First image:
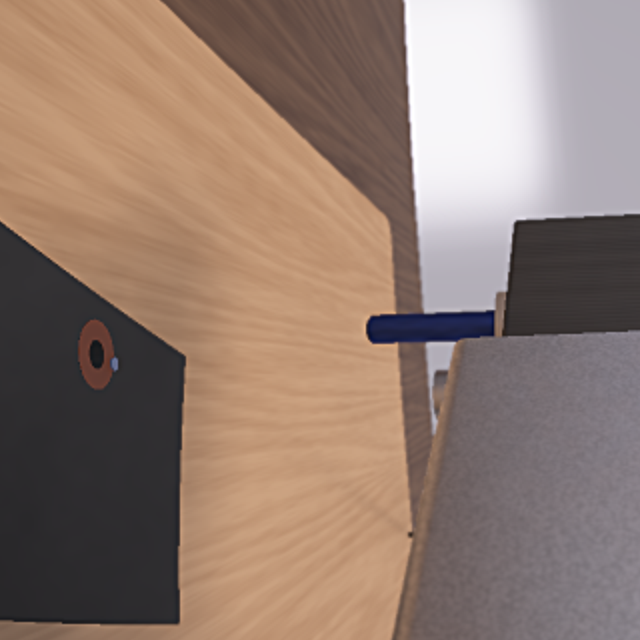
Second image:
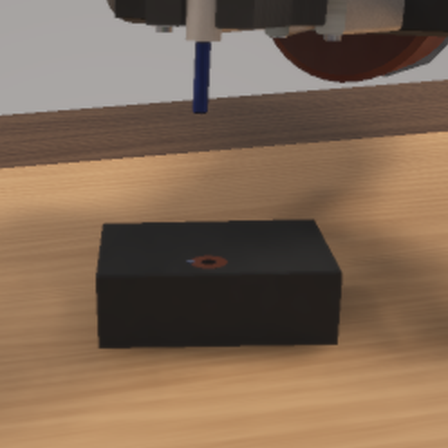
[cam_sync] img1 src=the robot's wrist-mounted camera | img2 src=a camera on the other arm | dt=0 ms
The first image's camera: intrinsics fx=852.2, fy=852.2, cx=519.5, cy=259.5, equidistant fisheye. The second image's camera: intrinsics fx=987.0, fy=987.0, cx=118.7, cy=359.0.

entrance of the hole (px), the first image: (96, 354)
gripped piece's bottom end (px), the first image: (368, 329)
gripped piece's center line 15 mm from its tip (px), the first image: (477, 325)
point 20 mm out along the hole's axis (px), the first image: (217, 347)
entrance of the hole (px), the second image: (208, 262)
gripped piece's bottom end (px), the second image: (199, 113)
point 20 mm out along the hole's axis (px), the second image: (209, 191)
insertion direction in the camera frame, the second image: [0.03, 0.91, 0.42]
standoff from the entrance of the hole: 41.1 mm
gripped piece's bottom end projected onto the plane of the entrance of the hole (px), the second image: (199, 264)
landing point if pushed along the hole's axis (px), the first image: (106, 347)
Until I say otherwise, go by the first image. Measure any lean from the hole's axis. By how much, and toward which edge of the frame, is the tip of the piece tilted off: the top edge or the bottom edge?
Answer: 3° toward the top edge
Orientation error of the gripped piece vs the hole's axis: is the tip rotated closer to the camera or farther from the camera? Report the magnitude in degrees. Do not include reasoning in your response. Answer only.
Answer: farther, 4°
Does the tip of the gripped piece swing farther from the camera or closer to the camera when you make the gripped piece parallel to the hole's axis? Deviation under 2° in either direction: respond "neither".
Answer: closer
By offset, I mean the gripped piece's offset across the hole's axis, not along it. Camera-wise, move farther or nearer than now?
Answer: Nearer
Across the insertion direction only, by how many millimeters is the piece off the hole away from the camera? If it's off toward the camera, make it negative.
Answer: +3.2 mm
